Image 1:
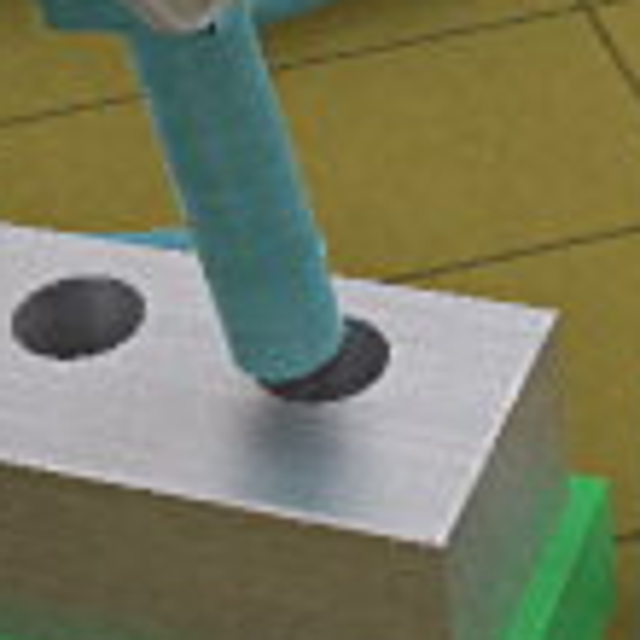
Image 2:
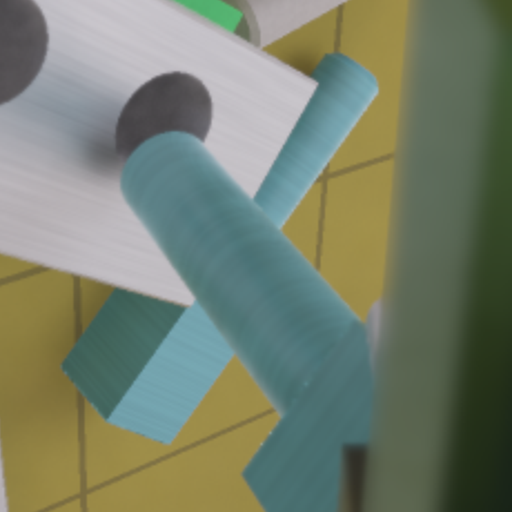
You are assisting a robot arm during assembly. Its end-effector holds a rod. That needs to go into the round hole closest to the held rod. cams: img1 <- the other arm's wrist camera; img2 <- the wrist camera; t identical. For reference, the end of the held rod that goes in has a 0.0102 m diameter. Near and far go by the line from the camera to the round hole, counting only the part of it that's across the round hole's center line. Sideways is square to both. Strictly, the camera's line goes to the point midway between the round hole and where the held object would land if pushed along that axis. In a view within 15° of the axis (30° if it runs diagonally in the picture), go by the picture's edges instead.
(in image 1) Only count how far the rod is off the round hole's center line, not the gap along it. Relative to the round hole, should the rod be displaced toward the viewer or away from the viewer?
Away from the viewer

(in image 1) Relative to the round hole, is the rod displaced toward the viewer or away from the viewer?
Toward the viewer

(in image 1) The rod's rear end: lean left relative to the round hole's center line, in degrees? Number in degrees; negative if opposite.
8

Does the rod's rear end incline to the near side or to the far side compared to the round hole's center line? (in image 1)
Near side

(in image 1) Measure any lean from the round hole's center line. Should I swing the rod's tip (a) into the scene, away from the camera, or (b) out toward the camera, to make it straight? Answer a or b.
b

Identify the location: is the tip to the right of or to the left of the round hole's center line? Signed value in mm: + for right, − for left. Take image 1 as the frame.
-2.4

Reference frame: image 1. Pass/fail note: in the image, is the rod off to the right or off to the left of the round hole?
Off to the left
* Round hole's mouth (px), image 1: (320, 357)
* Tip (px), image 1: (290, 349)
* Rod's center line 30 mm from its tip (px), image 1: (203, 76)
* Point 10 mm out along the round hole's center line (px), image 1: (309, 265)
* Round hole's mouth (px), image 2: (165, 125)
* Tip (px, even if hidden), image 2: (160, 168)
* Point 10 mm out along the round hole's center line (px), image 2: (216, 163)
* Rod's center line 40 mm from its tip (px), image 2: (359, 415)
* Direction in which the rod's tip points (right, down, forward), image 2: [-0.42, -0.48, 0.77]
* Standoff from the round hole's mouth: 3.8 mm
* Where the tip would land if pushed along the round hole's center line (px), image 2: (142, 154)
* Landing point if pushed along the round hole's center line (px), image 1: (295, 383)

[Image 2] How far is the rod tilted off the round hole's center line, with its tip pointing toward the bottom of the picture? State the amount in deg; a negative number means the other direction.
-8
